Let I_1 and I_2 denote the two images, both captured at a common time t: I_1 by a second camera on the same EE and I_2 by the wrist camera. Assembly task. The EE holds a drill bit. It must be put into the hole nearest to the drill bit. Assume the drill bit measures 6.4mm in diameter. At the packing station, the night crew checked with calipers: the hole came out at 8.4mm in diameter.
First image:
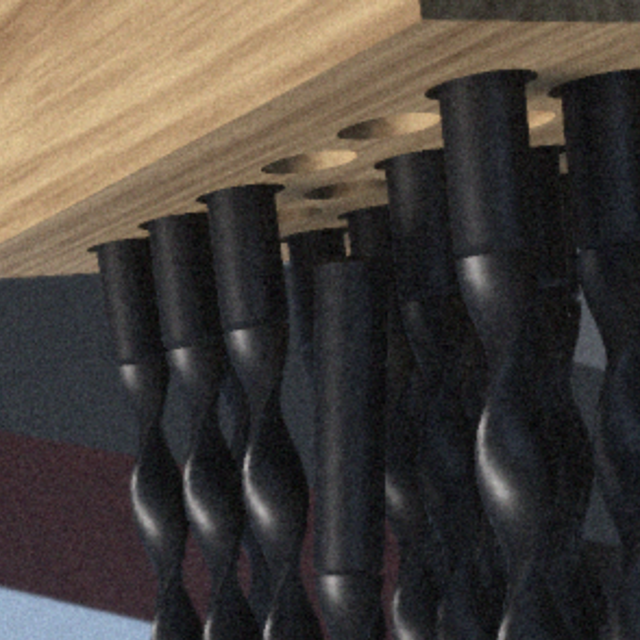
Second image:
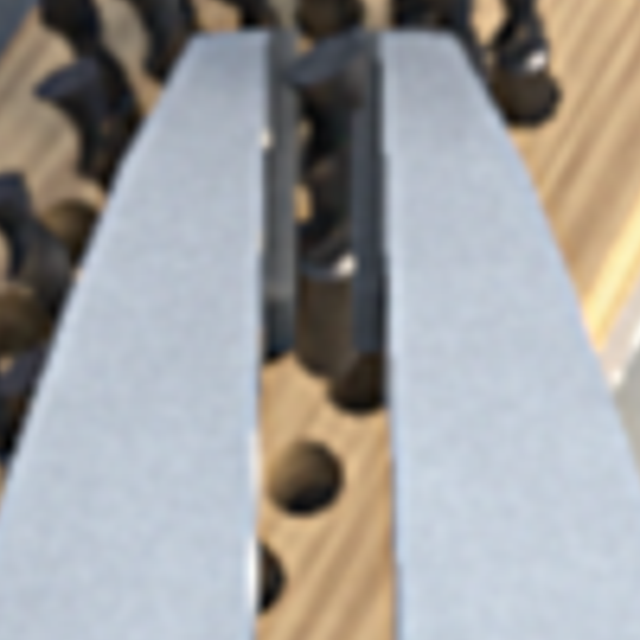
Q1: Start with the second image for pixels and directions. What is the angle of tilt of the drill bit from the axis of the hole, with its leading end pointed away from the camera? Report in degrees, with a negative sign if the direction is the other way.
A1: +2.2
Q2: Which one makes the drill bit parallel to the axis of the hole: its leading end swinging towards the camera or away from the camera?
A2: towards
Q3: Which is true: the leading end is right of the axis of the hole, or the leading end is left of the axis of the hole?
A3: left
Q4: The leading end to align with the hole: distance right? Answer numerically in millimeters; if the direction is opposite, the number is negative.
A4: +2.6
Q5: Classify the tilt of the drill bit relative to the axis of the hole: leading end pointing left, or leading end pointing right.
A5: left
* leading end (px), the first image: [351, 259]
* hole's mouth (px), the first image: [309, 162]
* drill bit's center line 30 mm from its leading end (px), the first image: [348, 602]
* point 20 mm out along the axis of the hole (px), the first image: [335, 396]
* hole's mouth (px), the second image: [361, 379]
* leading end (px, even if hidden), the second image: [324, 352]
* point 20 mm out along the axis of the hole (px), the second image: [339, 307]
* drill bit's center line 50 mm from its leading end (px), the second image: [325, 127]
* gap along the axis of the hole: 8.6 mm
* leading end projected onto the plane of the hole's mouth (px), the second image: [335, 381]
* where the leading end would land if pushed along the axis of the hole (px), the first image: [340, 157]
